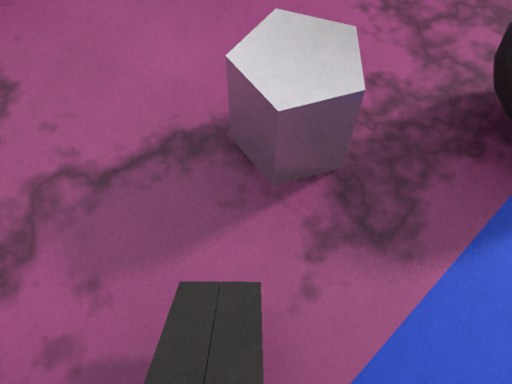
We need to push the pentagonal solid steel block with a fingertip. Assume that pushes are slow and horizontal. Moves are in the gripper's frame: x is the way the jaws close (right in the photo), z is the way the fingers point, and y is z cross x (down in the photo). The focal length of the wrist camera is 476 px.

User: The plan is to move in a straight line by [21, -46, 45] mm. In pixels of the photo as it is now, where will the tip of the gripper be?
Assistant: [283, 142]

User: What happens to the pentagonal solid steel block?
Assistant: It slides along with almost no turn.
